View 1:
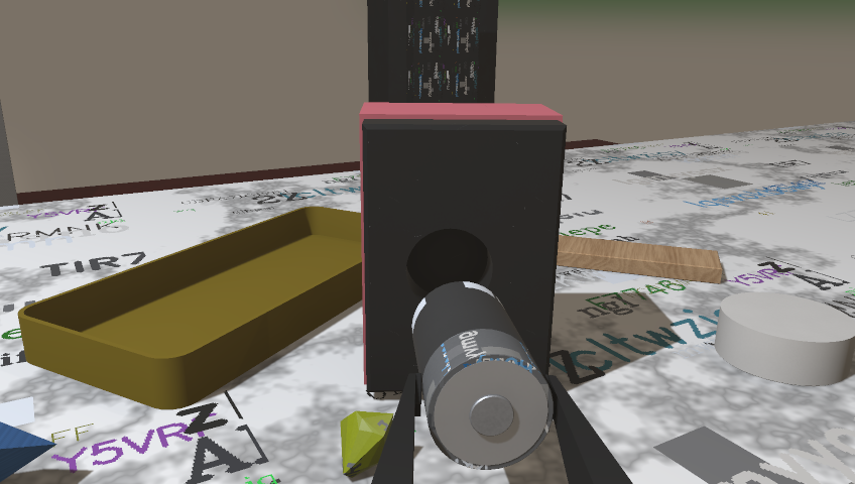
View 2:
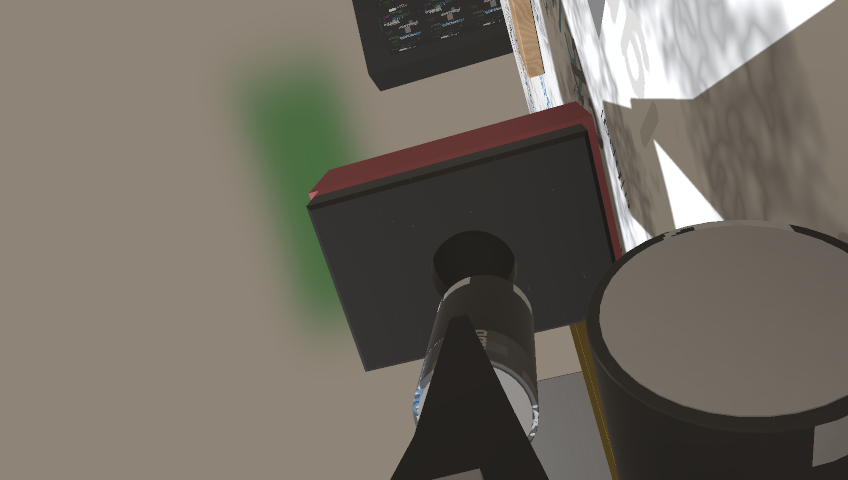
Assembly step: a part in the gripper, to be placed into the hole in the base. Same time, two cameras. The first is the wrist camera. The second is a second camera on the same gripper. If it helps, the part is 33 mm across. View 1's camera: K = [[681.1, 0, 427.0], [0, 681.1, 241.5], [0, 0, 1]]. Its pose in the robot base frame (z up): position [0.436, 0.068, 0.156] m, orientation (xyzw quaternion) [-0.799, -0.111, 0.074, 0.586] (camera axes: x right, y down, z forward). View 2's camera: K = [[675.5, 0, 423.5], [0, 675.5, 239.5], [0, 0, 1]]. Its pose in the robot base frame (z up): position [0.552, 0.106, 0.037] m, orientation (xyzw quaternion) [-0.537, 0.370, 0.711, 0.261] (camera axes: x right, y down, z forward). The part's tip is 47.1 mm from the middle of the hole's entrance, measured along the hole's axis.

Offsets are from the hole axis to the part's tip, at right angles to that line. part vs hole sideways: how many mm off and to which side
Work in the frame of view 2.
4 mm, right
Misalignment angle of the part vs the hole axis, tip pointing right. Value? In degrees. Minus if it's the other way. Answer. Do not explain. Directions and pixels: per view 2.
4
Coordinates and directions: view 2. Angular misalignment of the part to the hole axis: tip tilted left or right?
Right
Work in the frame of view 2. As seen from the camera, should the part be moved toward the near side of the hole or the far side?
far
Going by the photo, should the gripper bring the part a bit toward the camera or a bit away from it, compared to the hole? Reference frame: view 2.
A bit away from the camera, 1 mm.
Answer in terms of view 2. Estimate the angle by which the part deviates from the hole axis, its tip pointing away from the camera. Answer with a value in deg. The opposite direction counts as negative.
2
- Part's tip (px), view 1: [459, 326]
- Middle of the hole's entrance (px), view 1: [449, 270]
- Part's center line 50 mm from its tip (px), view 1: [484, 394]
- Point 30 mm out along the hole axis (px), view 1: [455, 298]
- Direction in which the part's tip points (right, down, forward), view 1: [-0.09, -0.25, 0.96]
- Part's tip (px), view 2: [485, 319]
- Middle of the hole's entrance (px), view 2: [473, 271]
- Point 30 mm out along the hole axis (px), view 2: [474, 301]
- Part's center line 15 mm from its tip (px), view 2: [483, 338]
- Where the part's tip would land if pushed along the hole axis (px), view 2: [482, 269]
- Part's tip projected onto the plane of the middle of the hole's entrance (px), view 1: [449, 278]
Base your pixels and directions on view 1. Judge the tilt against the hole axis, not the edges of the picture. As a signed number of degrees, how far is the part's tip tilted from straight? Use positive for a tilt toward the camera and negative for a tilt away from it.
-3°
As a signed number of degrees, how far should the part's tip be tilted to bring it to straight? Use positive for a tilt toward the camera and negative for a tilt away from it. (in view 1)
+3°
